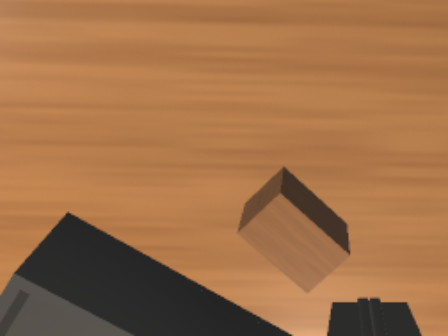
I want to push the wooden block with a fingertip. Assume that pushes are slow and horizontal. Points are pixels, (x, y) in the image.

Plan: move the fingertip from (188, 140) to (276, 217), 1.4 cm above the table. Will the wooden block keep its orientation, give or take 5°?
Yes.
